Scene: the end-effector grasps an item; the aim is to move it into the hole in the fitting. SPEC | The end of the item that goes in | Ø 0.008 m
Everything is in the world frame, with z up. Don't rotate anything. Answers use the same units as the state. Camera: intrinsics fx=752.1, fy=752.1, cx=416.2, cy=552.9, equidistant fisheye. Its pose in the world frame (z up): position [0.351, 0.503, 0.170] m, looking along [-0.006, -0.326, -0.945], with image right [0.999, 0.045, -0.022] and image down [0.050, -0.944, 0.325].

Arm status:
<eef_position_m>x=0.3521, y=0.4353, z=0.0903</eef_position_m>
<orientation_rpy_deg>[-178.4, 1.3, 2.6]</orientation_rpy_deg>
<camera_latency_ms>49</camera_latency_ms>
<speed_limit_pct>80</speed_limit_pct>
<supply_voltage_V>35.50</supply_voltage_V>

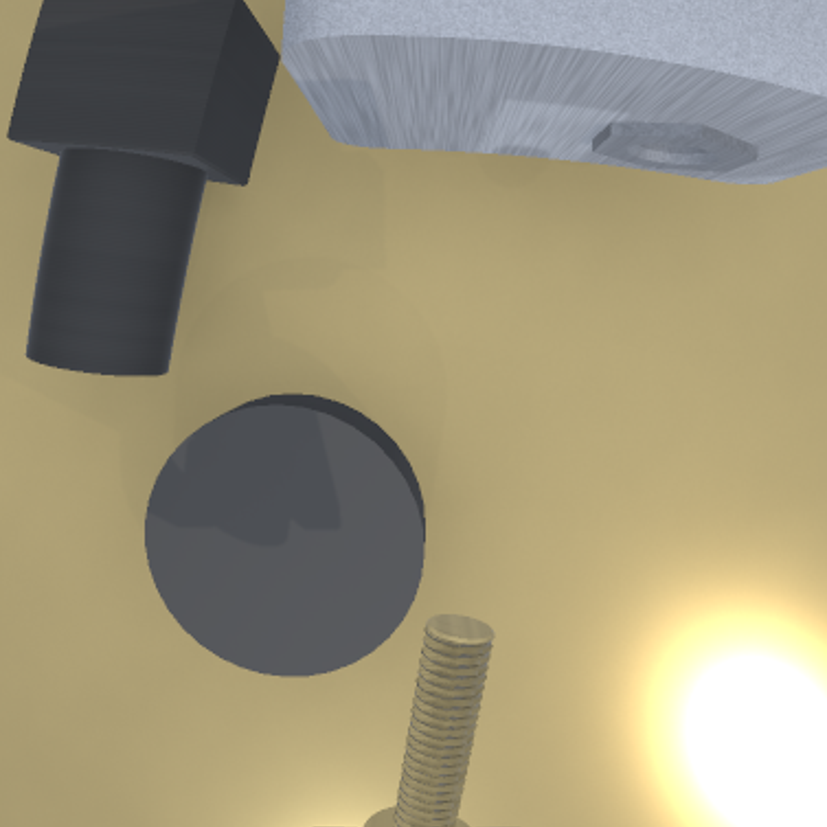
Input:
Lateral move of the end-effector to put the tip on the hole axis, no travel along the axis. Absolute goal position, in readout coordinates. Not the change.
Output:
x=0.3758, y=0.4353, z=0.0745
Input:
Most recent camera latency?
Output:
49 ms
